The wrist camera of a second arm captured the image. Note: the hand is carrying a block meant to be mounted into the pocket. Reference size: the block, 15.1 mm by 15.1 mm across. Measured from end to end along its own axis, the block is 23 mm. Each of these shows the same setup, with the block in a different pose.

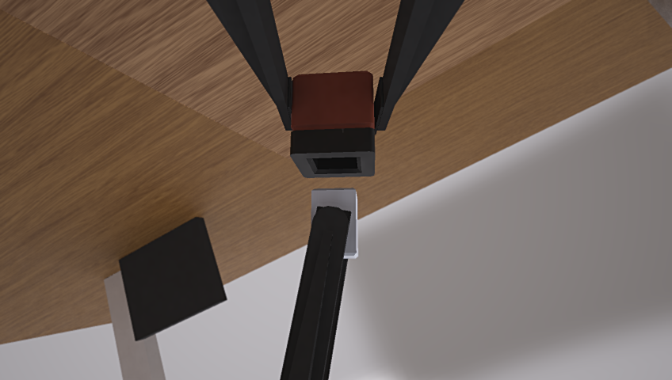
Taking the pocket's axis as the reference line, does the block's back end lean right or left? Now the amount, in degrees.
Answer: 0°

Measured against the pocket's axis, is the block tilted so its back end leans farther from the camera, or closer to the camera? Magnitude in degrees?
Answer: 0°

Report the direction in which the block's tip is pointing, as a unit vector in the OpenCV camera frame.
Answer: [0.00, -0.97, 0.25]

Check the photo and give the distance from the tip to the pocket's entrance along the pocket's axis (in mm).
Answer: 10 mm

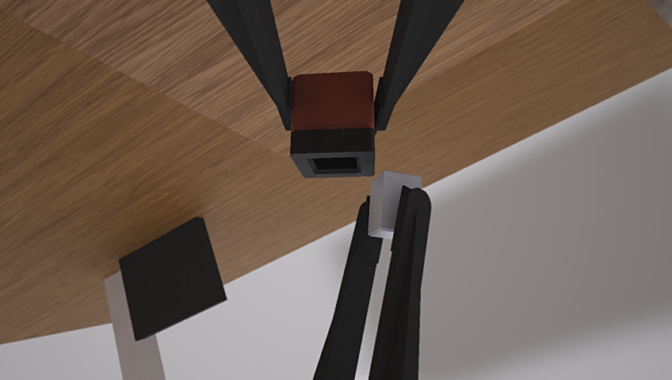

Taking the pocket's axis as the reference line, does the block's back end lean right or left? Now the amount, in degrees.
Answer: Left, 5°

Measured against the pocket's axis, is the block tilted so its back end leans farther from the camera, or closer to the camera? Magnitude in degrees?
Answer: Closer, 3°

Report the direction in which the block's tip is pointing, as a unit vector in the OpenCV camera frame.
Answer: [0.09, -0.95, 0.29]

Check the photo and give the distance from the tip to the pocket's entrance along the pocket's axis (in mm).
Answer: 2 mm

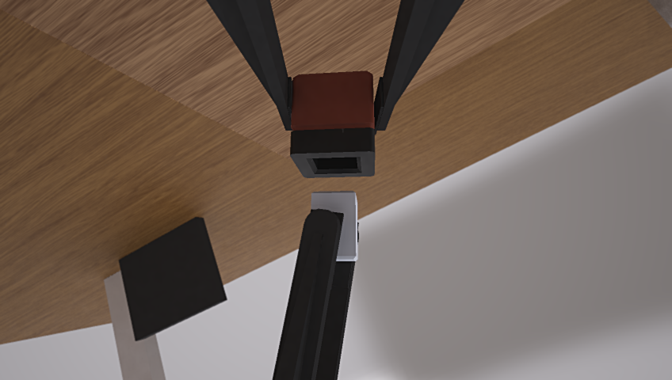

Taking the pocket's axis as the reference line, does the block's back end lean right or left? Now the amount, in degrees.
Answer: 0°

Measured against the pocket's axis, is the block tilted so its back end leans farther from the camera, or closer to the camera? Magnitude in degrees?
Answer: 0°

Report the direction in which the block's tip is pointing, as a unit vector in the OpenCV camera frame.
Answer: [0.01, -0.97, 0.25]

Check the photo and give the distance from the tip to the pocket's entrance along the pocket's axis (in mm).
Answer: 11 mm

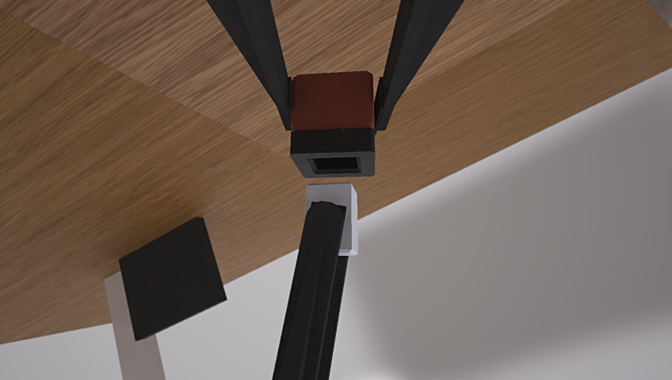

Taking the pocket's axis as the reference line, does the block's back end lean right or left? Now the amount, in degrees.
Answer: 0°

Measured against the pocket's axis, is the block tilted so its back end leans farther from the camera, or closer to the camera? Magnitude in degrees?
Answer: 0°

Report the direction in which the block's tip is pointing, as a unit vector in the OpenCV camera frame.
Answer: [0.00, -0.97, 0.25]

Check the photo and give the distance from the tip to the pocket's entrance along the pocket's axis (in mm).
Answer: 9 mm

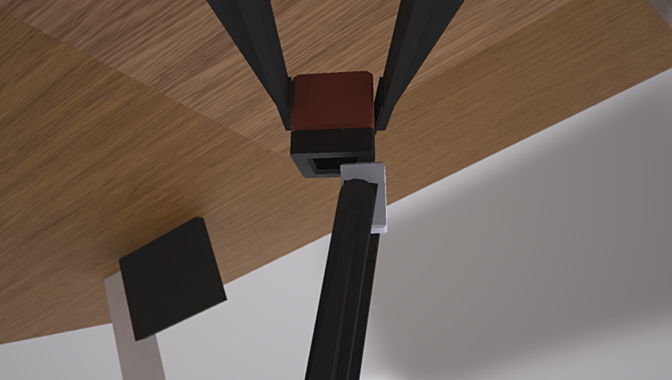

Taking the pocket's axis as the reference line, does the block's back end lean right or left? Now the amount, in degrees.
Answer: 0°

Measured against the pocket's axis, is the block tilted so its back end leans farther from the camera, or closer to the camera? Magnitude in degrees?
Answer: 0°

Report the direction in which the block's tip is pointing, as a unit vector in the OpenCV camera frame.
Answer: [0.00, -0.97, 0.25]

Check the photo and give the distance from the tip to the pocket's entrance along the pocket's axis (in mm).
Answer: 1 mm

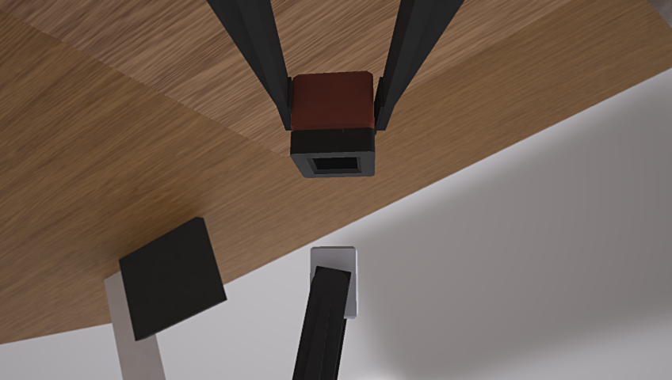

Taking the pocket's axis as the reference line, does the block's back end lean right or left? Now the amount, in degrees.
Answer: 0°

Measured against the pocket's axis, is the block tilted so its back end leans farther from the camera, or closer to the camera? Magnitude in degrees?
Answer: 0°

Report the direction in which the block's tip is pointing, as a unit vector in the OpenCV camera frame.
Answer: [0.00, -0.97, 0.24]

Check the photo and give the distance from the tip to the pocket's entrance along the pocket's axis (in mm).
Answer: 30 mm

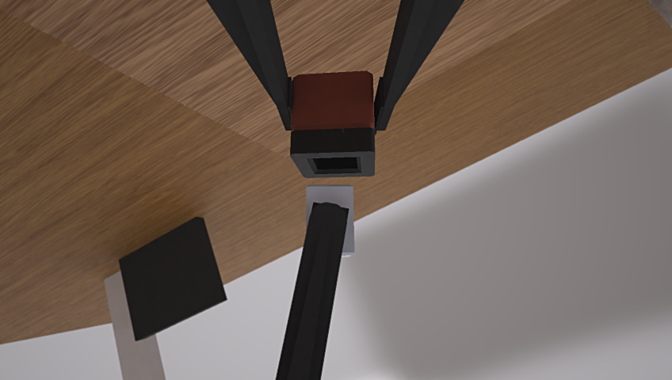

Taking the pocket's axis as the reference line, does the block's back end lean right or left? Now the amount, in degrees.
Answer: Right, 1°

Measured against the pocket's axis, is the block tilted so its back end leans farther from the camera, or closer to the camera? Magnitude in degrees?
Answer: Farther, 2°

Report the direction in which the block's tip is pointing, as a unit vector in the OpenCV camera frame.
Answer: [-0.02, -0.98, 0.21]

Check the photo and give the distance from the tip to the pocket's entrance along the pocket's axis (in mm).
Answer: 10 mm

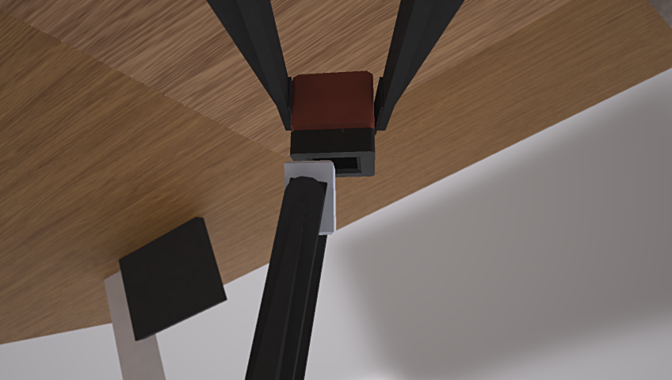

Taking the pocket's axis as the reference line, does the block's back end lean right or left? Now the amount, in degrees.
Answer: Right, 1°

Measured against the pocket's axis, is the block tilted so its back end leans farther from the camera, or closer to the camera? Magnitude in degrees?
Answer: Farther, 9°

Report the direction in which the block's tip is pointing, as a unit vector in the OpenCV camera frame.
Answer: [-0.01, -1.00, 0.09]

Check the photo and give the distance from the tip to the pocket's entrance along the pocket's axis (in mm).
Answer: 4 mm
